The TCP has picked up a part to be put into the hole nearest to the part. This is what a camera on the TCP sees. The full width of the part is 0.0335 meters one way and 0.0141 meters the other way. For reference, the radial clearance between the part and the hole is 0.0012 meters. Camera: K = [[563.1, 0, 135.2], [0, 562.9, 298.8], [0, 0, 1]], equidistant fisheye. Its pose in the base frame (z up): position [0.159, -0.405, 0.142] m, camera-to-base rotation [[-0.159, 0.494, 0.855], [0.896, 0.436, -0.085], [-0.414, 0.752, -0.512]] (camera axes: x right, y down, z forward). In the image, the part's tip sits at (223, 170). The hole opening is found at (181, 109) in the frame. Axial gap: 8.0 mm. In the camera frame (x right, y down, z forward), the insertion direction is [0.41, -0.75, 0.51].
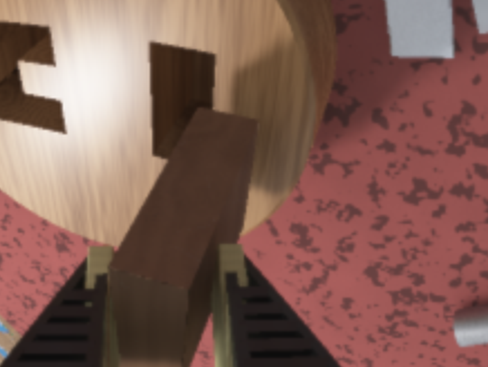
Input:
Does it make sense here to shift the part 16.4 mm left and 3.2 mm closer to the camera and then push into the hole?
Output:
No. Tilt the part's back end 3° farther from the camera, pivoting on its leading end. Then make that move, and slide it straight in.
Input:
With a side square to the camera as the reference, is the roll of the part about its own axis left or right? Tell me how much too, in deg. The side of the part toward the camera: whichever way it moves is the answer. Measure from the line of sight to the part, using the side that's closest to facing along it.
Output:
left, 14°
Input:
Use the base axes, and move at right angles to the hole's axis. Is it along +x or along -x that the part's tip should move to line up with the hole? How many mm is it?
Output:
-x, 5.6 mm
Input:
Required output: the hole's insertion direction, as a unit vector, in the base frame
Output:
[0.00, 0.00, -1.00]
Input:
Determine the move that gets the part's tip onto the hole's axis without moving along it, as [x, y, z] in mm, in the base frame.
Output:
[-5.6, -15.8, 0.0]
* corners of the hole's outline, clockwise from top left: (148, 40), (216, 53), (209, 171), (152, 155)
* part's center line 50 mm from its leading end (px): (150, 330)
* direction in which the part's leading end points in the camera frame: [0.37, -0.74, 0.56]
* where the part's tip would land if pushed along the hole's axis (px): (233, 151)
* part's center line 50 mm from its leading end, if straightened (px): (138, 332)
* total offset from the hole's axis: 16.8 mm
